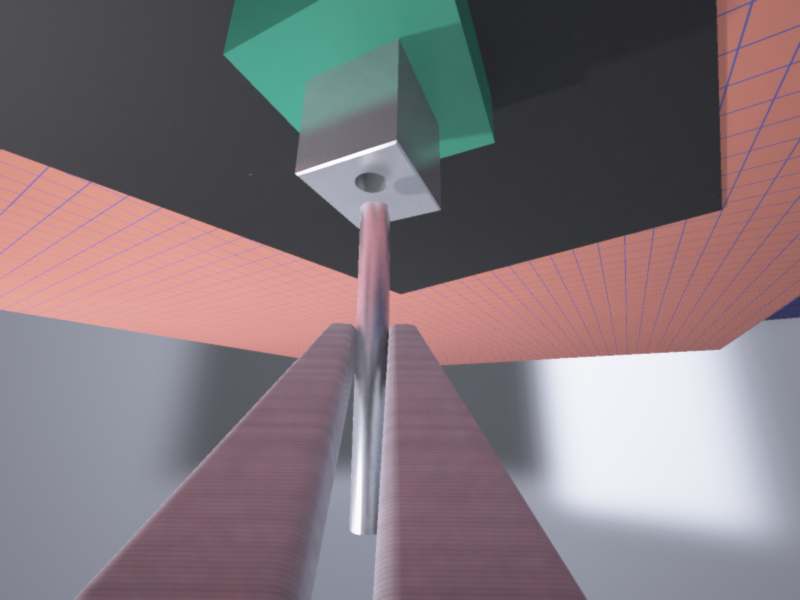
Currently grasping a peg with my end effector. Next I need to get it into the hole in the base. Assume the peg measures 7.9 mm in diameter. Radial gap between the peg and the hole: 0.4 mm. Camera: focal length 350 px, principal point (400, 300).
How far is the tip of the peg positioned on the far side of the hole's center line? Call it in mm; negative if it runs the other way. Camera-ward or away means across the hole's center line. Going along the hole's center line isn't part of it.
3.2
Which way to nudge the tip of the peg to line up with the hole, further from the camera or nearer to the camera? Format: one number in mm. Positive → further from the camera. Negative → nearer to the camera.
-3.2
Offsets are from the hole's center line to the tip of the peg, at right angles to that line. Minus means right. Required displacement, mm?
1.4 mm
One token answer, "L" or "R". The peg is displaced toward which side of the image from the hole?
R
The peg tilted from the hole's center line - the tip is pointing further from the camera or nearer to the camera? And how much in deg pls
nearer, 1 degree
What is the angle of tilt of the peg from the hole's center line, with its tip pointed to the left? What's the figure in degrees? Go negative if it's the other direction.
1
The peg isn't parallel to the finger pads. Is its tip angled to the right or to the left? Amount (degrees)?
left, 1 degree
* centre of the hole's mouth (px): (371, 183)
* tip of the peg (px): (375, 209)
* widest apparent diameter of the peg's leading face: 29 px
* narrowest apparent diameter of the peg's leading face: 16 px
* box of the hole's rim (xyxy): [354, 172, 387, 192]
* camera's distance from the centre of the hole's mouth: 9.7 cm
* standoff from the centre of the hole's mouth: 5.8 mm
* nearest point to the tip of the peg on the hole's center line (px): (370, 202)
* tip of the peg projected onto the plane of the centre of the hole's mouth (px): (376, 190)
